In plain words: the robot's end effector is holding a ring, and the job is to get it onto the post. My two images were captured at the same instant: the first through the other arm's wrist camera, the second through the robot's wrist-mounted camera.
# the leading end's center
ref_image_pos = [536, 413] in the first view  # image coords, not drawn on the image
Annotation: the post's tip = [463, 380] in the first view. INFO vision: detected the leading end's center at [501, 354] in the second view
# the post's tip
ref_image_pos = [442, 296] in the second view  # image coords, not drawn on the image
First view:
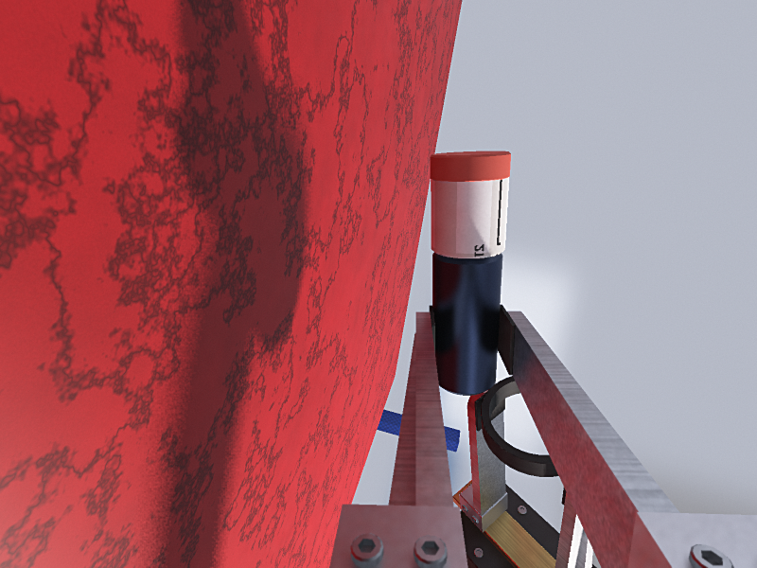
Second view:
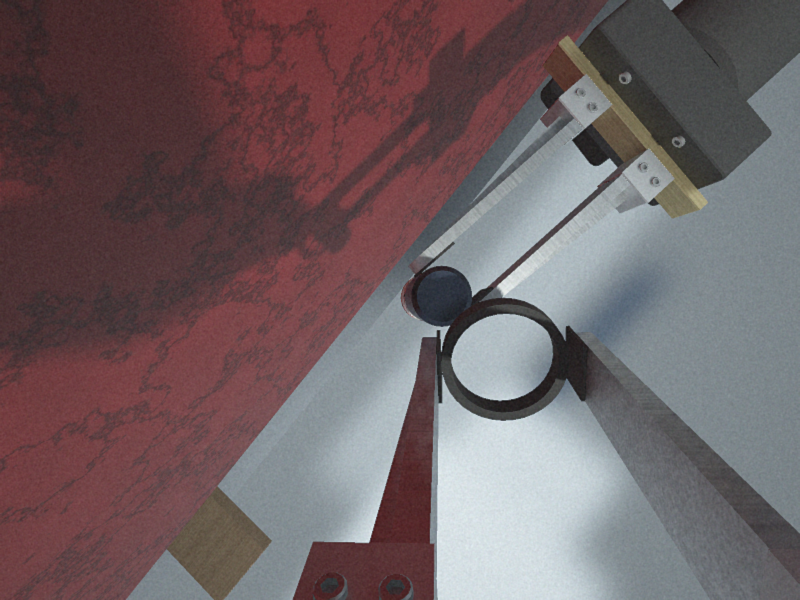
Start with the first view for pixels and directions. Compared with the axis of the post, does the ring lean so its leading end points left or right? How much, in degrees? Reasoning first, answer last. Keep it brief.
Leading end at [536, 413]
10 mm back along its center line: [535, 429]
If it were straight, that would be at [533, 435]
The difference has a component of 1.4 px right
At about 2.74 px/mm, that's 1.4 / 2.74 = 0.5 mm
Its tail end leans asin(0.5 / 10) = 3° that way, so its leading end points left
Answer: 3° left
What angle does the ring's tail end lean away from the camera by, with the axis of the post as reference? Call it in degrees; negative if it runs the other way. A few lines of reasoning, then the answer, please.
Leading end at [536, 413]
10 mm back along its center line: [535, 429]
If it were straight, that would be at [533, 435]
The difference has a component of 4.8 px farther from the camera
At about 1.65 px/mm, that's 4.8 / 1.65 = 2.9 mm
Its tail end leans asin(2.9 / 10) = 17° that way, so its leading end points closer to the camera
Answer: +17
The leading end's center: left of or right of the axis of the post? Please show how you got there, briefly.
Leading end at [536, 413], post at [463, 380]
Gap along the axis ≈ 14.1 mm
Pushed straight on, it lands at [539, 381]
Its miss has a component of 75.4 px right
Scale that way ≈ 2.8 px/mm
Offset = 75.4 / 2.8 = 26.9 mm
Answer: right
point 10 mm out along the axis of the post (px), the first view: [463, 403]
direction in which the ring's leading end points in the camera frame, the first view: [-0.18, -0.81, -0.56]
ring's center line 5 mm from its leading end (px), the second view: [503, 360]
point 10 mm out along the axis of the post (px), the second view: [446, 295]
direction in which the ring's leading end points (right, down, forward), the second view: [0.09, -0.26, 0.96]
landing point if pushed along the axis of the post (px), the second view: [491, 350]
